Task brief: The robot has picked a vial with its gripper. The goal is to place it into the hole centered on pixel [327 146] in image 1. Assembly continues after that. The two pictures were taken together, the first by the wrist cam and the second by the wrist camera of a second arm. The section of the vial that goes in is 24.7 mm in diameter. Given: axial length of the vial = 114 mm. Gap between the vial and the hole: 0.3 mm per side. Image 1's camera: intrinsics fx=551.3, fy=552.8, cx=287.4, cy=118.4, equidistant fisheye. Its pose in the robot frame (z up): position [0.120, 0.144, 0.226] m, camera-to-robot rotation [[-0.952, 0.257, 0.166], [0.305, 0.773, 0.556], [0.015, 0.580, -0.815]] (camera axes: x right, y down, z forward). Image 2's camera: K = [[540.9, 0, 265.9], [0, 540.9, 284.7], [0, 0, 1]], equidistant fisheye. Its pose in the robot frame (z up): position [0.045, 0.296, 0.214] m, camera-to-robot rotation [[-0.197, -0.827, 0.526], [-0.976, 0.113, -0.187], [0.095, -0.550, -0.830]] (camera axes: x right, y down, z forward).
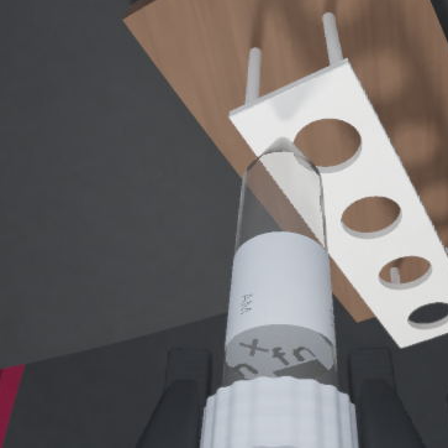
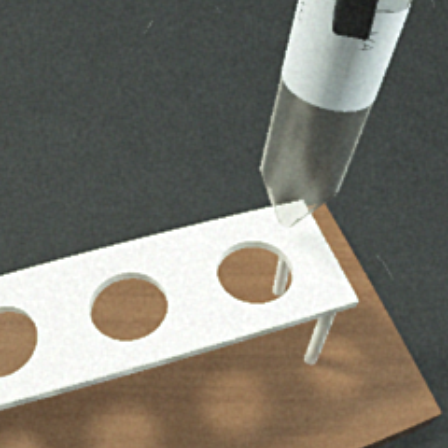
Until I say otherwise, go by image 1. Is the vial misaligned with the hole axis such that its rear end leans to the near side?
yes
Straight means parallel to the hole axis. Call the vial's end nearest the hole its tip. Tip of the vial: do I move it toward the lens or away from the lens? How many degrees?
Toward the lens, 4°
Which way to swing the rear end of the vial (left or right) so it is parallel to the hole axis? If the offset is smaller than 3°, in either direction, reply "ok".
ok
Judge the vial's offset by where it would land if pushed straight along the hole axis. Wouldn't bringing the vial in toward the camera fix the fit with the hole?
No
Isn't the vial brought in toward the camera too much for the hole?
Yes
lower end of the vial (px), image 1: (282,144)
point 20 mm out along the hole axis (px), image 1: (331,184)
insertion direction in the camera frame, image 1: [-0.01, -0.58, 0.81]
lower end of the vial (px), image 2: (286,220)
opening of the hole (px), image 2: (255,271)
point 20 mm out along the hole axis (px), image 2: (260,232)
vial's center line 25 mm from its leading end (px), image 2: (303,166)
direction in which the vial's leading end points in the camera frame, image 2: [-0.17, 0.55, 0.82]
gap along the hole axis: 0.008 m
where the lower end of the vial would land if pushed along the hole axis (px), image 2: (283,236)
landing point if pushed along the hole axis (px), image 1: (282,129)
